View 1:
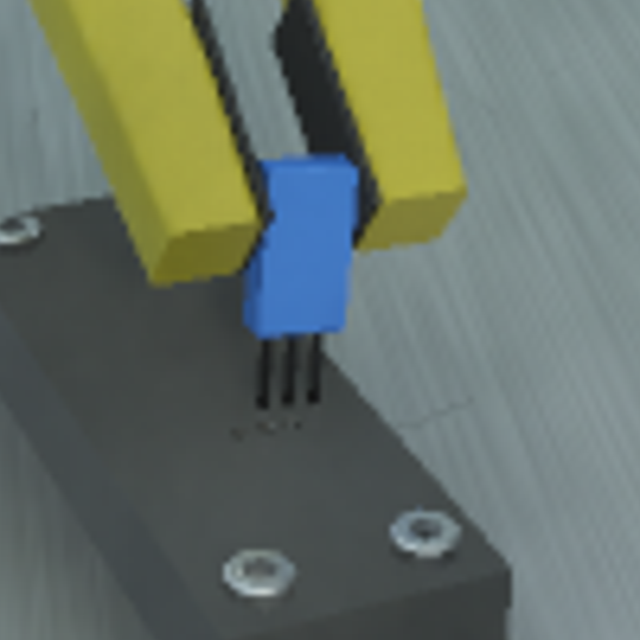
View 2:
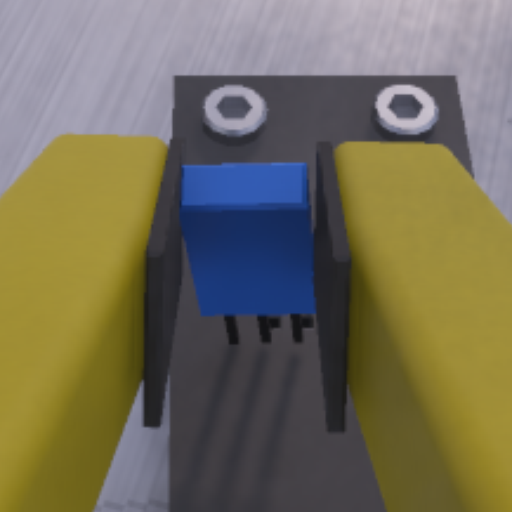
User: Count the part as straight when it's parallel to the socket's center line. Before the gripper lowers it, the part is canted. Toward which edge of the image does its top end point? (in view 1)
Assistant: Right

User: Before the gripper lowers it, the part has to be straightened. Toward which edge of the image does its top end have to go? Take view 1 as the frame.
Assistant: Left

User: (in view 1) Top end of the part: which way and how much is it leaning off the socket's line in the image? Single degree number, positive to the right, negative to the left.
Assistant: 2.0°

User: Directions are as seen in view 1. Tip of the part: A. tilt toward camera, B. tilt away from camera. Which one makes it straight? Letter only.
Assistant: B

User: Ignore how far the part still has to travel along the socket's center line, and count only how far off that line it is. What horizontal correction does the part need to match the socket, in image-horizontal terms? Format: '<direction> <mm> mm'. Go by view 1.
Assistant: left 2.0 mm

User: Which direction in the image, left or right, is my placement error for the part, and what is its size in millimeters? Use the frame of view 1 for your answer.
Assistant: Right, 2.0 mm

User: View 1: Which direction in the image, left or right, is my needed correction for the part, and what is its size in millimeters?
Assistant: Left, 2.0 mm

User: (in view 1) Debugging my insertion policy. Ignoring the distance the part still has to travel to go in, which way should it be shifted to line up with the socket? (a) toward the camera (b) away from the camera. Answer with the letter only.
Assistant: a

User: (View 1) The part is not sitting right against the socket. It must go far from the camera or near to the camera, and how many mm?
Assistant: Near to the camera, by 3.1 mm.
